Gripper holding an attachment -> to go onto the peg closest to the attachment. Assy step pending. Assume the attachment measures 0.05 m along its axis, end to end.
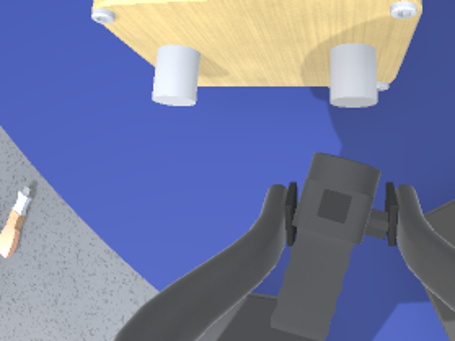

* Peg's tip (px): (353, 102)
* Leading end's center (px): (347, 162)
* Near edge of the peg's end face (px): (353, 96)
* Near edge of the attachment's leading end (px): (347, 158)
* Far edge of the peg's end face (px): (353, 107)
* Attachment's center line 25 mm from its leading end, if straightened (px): (347, 248)
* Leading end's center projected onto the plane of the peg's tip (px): (347, 102)
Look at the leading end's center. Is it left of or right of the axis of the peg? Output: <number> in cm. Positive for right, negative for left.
-0.19
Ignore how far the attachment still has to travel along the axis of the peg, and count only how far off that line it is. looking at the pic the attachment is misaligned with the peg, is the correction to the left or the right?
to the right
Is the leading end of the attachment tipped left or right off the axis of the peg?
Right
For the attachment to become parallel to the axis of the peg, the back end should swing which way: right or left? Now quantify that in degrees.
16° right
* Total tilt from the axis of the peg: 16°
